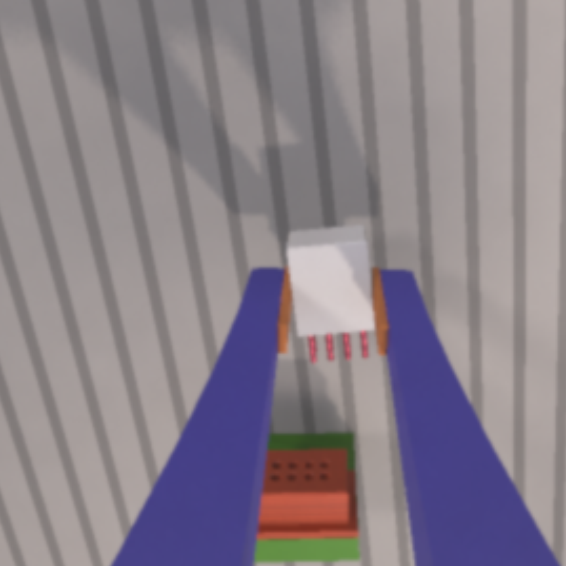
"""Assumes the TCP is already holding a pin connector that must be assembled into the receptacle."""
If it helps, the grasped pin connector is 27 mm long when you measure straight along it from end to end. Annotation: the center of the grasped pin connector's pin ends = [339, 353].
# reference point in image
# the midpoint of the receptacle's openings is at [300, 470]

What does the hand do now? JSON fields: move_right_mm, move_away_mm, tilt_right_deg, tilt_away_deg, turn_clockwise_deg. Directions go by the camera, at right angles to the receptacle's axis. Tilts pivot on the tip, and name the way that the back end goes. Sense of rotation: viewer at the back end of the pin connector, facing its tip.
{"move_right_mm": -9.0, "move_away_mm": -1.5, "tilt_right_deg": 4, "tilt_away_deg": 0, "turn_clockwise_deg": 0}
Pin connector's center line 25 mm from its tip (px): [327, 243]
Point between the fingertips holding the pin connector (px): [332, 278]
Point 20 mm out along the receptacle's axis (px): [296, 393]
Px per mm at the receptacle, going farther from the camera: 3.4
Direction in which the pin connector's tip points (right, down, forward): [0.09, 0.93, 0.35]
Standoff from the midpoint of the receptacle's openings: 0.0283 m
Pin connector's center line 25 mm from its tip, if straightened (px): [337, 242]
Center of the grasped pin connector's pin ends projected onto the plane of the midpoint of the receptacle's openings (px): [341, 463]
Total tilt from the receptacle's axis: 4°
